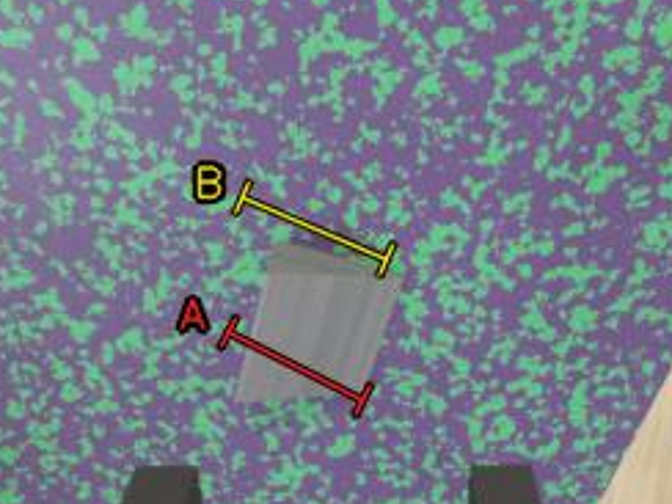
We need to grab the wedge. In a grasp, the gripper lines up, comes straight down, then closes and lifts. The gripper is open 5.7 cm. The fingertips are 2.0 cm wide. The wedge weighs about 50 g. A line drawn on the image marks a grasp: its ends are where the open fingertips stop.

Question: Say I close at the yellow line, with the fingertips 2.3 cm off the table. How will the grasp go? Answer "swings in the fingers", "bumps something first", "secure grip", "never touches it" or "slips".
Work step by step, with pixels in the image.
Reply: Open fingertips: (242, 197) and (386, 259)
Way in: clear.
Between the pads: nothing. They close 0.7 cm to the side of it.
Answer: never touches it
